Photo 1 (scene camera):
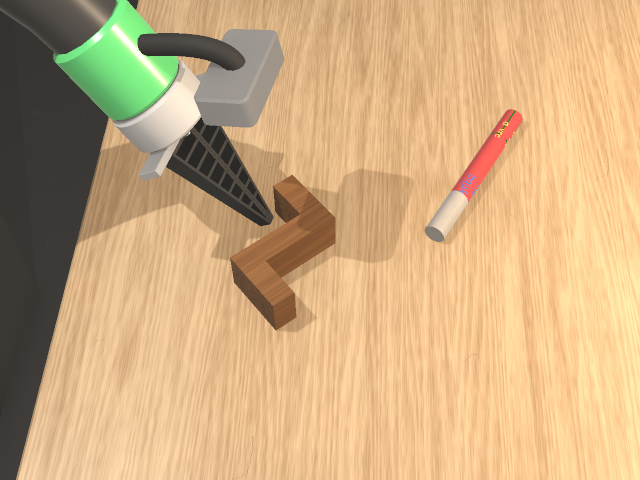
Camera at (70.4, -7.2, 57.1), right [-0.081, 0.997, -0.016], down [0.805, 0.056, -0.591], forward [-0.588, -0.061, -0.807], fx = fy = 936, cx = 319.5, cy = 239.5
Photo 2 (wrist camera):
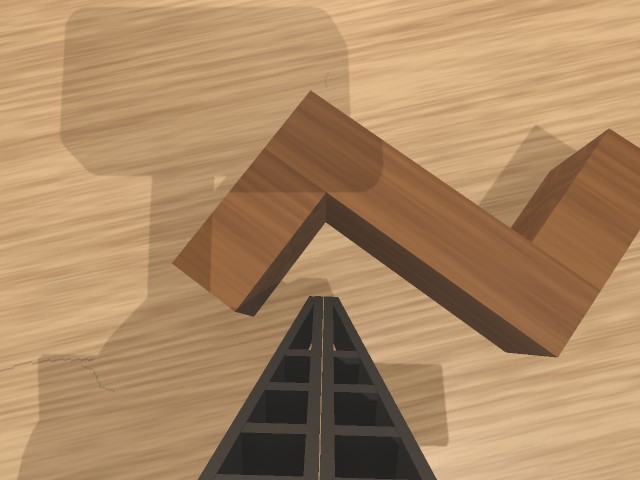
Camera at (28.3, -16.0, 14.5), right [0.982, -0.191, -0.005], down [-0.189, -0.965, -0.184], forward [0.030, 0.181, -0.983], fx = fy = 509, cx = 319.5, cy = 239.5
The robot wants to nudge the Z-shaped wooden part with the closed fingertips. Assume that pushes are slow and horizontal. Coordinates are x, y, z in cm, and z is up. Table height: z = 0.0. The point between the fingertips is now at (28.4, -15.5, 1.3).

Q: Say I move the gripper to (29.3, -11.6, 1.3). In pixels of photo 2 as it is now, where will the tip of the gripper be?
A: (330, 166)

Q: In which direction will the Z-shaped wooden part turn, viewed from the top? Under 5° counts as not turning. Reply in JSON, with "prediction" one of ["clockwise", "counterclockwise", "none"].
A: {"prediction": "clockwise"}

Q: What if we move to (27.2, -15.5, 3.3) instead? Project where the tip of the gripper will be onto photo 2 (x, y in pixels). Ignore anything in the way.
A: (268, 320)
